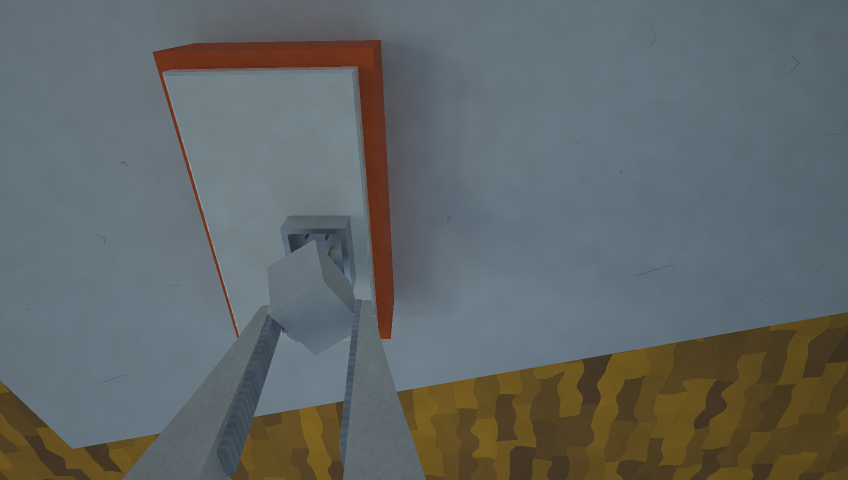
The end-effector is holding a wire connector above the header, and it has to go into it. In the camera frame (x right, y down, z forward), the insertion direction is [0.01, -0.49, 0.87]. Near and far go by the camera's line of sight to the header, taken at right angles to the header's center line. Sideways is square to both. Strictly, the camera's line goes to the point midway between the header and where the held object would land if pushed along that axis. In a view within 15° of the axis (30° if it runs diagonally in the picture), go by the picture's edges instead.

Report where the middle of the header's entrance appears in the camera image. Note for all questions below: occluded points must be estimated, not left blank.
(317, 262)
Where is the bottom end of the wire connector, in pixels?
(310, 273)
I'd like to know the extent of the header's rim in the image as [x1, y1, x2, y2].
[287, 233, 346, 289]
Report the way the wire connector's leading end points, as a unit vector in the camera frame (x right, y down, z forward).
[-0.31, -0.58, 0.76]
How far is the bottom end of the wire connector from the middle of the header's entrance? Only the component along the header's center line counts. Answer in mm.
9 mm
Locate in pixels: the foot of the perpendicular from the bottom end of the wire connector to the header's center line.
(311, 279)
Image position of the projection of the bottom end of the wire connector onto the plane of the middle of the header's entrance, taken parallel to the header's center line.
(317, 256)
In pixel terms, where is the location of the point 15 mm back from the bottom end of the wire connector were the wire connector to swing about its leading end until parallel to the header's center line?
(296, 308)
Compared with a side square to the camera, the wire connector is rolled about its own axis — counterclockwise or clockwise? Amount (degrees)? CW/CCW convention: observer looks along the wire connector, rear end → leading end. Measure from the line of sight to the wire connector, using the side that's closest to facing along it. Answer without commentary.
Counterclockwise, 25 deg
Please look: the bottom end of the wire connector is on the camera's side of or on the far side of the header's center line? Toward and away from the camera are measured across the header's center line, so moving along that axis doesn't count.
Camera's side
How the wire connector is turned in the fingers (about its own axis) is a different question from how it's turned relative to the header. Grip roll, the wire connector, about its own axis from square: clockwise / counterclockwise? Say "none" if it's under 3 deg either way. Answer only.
Counterclockwise
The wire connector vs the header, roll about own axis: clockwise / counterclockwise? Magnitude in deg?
Counterclockwise, 24 deg
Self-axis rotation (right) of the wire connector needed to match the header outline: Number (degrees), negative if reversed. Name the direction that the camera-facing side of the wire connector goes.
24
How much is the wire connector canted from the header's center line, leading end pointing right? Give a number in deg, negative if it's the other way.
-20
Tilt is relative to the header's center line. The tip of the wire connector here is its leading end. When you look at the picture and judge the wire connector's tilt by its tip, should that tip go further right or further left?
The tip should go further right.
